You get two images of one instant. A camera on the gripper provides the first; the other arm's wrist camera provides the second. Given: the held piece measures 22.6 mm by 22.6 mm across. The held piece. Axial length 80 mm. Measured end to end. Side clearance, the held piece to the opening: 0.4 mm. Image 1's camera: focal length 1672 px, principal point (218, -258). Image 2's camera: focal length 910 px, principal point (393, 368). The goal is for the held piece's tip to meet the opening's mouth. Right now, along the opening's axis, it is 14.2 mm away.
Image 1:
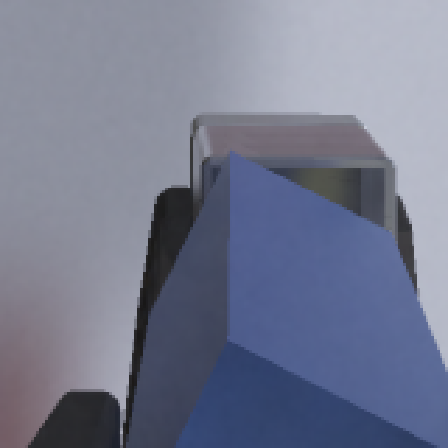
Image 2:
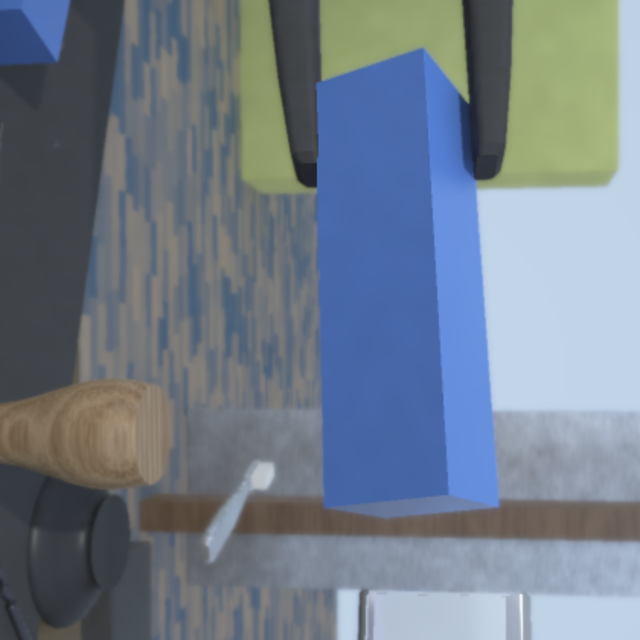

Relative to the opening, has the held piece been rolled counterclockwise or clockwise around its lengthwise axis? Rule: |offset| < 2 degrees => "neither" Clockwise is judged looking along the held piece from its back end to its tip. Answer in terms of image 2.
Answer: Clockwise
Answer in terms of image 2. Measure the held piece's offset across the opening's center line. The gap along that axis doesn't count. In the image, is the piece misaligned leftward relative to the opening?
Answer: Yes
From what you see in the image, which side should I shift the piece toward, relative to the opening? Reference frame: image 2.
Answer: The right
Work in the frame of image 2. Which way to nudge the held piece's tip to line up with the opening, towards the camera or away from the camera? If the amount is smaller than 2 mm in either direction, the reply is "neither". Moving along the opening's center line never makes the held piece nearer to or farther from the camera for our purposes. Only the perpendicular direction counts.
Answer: neither
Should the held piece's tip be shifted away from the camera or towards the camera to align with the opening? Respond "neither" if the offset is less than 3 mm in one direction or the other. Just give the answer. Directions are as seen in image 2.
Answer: neither
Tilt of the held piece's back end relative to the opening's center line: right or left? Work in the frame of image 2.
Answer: Left
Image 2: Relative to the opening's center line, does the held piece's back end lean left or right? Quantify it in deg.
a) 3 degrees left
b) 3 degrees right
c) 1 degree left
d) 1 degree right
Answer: a
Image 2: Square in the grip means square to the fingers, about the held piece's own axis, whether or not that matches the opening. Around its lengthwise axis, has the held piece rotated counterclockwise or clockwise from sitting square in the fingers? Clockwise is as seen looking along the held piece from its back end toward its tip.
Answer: Clockwise
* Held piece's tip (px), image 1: (270, 272)
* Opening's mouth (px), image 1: (297, 256)
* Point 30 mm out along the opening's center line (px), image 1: (322, 319)
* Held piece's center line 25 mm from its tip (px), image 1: (275, 331)
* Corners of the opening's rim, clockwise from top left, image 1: (211, 167), (385, 167), (383, 345), (209, 345)
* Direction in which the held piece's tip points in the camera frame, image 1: [0.01, 0.06, 1.00]
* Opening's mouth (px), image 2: (442, 592)
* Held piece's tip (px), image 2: (414, 507)
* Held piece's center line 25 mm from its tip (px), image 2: (407, 367)
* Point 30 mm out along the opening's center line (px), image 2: (442, 416)
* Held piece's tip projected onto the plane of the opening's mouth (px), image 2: (413, 592)
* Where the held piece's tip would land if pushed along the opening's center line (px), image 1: (262, 245)
